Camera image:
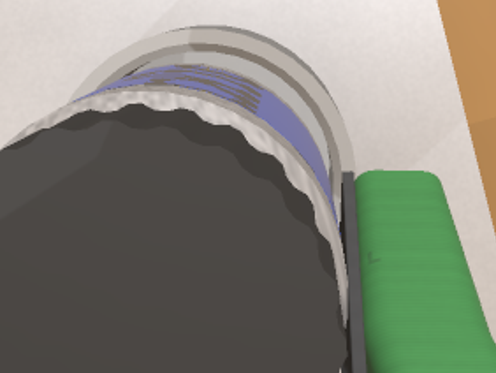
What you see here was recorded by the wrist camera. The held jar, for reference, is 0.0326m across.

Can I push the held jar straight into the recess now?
Yes. It's lined up and straight, so push it straight in.
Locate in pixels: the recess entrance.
(200, 185)
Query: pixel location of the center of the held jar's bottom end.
(189, 202)
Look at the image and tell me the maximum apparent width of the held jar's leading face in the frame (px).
246 px
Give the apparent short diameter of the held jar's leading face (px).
242 px
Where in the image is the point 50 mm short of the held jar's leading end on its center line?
(123, 335)
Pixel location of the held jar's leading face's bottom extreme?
(190, 324)
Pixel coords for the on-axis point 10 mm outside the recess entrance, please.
(193, 199)
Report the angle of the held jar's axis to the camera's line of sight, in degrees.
12 degrees
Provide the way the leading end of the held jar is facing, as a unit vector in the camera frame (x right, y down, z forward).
[0.02, -0.03, 1.00]
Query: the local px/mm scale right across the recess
7.9
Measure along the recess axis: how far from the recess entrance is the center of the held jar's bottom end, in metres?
Hard to tell from nearly end-on: roughly 0.0000 to 0.0140 m. A side view would help.
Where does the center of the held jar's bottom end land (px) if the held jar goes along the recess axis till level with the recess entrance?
(198, 185)
